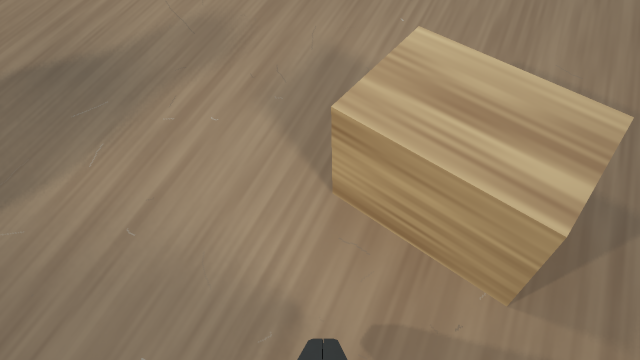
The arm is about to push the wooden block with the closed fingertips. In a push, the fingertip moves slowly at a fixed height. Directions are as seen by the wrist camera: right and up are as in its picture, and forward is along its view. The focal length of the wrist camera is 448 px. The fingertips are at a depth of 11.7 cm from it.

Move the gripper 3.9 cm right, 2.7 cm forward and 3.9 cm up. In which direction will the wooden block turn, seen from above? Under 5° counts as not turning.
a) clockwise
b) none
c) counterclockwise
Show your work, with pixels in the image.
The push goes from [323, 345] to [443, 192].
In the image, it goes mostly up.
The center of mass is at [461, 160]. Projected to the push's height, it's at [455, 176].
The push's line passes through the center of mass.
Pushing up, through the center of mass, slides it with almost no turn.
Answer: b

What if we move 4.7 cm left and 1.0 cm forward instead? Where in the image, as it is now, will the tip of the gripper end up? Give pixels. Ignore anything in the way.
[156, 331]

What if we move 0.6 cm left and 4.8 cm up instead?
[301, 159]

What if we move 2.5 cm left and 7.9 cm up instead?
[226, 43]

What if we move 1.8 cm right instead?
[390, 345]

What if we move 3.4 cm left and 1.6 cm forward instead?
[209, 324]
